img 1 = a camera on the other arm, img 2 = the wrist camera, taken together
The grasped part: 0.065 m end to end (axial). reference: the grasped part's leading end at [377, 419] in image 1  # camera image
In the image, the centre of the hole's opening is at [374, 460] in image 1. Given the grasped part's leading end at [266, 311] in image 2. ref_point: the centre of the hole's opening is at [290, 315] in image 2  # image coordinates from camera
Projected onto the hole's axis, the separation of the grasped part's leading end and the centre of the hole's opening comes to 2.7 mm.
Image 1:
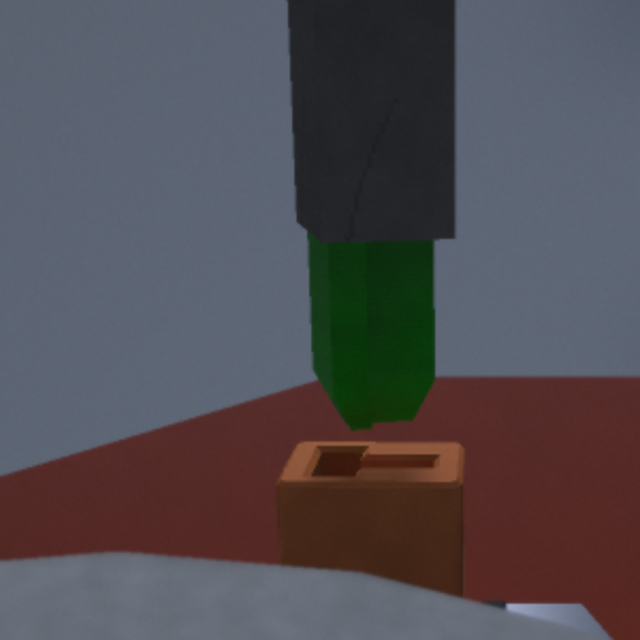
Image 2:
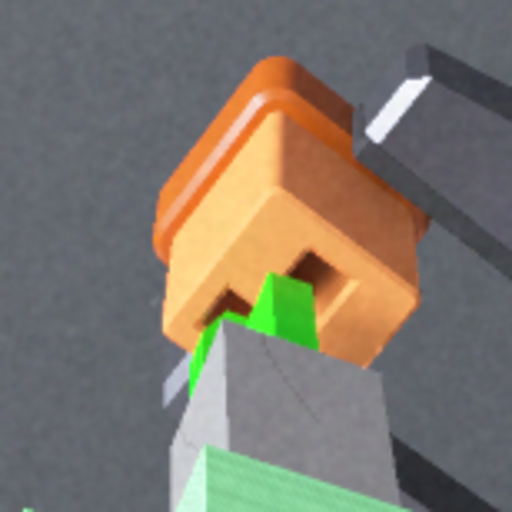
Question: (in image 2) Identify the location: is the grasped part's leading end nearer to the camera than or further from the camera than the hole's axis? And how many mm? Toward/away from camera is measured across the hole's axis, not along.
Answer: 1.4 mm nearer
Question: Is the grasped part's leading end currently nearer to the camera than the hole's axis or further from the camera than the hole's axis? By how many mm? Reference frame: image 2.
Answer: 1.4 mm nearer
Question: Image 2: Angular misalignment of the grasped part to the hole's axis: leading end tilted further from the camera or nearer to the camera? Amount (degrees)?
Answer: 2° nearer
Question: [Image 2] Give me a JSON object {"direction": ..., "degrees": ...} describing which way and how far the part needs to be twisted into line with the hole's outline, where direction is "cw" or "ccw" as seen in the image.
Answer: {"direction": "cw", "degrees": 16}
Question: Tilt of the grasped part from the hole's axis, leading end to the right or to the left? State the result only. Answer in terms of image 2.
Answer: Left
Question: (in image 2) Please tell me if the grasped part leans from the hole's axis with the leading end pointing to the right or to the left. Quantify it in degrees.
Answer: 3° left
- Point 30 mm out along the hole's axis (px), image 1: [365, 45]
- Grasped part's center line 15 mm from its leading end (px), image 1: [373, 222]
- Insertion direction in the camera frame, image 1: [-0.01, 0.94, 0.33]
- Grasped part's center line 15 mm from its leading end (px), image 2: [274, 415]
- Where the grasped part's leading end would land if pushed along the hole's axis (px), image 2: [267, 295]
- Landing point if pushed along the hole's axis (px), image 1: [378, 454]
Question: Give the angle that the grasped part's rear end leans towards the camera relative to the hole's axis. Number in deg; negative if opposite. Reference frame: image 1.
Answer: 3
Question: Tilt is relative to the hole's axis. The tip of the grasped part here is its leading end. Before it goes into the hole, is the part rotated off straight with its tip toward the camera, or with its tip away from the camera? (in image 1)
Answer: It's rotated with its tip away from the camera.
